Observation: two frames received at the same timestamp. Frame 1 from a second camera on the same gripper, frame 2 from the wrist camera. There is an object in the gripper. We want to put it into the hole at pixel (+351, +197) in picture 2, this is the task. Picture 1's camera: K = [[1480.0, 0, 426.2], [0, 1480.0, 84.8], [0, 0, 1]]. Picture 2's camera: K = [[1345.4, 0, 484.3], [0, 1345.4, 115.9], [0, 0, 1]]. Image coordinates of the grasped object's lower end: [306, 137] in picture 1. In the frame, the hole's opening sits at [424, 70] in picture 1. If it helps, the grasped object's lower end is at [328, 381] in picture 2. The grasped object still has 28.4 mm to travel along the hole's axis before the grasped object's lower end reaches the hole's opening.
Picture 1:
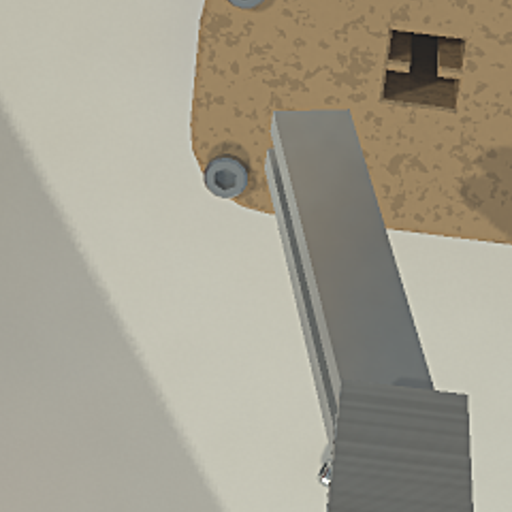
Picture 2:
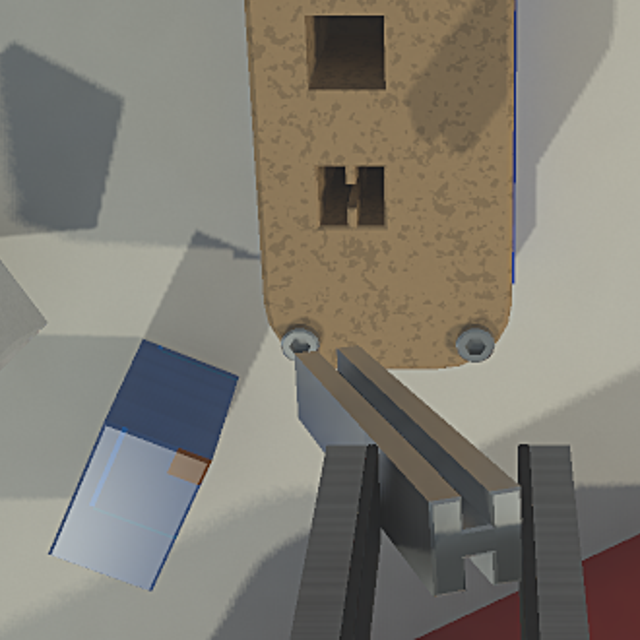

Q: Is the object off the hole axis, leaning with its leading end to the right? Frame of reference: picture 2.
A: No
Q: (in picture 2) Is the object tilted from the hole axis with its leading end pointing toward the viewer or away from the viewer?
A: Away
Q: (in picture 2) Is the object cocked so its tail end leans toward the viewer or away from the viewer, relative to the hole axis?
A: Toward
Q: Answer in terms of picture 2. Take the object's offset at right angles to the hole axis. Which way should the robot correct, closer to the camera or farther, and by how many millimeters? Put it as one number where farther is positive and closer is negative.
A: -13 mm
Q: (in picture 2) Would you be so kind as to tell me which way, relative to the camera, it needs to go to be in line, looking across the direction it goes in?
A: Toward the camera
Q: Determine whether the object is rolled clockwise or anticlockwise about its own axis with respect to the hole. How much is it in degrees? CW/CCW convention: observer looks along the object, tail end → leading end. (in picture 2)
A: 0 deg
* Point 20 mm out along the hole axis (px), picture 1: [423, 129]
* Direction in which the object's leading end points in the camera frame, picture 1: [-0.24, -0.66, 0.71]
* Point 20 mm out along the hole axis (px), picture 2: [336, 259]
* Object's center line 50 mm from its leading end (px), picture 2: [443, 504]
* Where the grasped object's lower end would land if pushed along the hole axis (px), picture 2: [348, 278]
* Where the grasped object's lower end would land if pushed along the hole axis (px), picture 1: [323, 51]
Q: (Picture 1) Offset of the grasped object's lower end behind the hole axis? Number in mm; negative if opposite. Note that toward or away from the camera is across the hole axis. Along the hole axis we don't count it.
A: -1
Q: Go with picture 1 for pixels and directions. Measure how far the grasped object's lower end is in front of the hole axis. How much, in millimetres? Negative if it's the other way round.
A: 1
